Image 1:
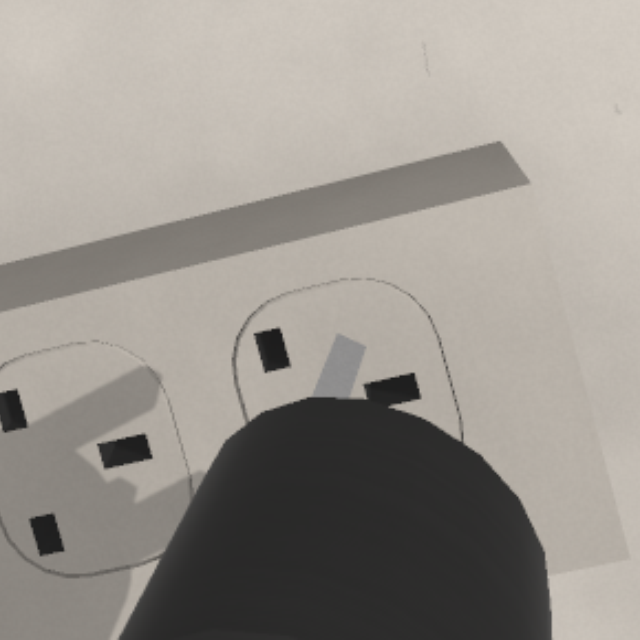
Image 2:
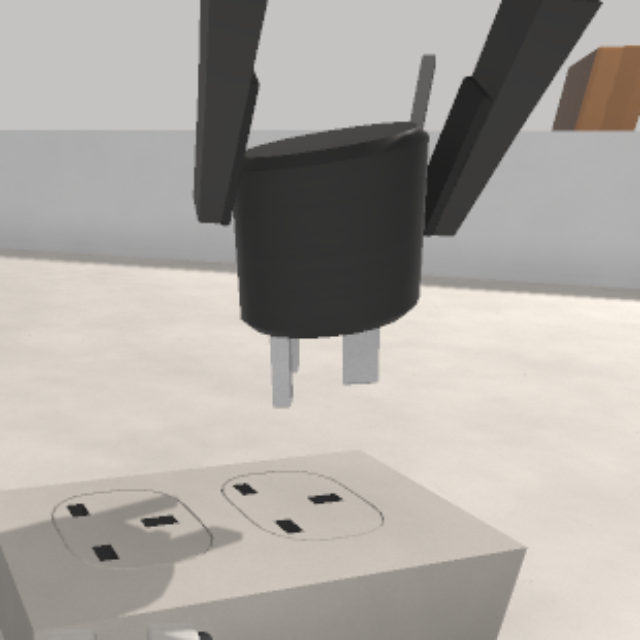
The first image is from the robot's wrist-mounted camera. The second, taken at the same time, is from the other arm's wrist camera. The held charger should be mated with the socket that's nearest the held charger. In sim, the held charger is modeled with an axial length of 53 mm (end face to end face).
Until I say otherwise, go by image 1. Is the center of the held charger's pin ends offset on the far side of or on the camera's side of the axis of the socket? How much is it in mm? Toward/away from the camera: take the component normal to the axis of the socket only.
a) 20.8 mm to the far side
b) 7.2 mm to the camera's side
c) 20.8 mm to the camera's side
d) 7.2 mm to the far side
b

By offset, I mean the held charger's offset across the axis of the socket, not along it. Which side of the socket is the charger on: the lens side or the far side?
the lens side

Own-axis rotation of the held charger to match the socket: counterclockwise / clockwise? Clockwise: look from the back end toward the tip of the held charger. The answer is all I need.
Counterclockwise

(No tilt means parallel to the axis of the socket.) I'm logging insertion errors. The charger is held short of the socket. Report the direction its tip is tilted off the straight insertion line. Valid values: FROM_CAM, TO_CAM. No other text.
TO_CAM

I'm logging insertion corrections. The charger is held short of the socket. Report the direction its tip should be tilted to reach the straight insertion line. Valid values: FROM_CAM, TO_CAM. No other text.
FROM_CAM
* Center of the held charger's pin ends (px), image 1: (385, 462)
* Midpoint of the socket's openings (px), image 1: (347, 401)
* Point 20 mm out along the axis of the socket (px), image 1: (346, 476)
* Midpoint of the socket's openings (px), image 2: (299, 502)
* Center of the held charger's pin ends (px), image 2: (327, 383)
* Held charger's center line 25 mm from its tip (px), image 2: (326, 277)
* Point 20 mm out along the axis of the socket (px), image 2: (311, 426)
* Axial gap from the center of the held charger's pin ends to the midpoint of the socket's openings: 28.4 mm
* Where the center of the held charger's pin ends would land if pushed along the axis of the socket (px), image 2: (309, 490)
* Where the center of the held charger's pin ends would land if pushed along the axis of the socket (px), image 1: (377, 358)
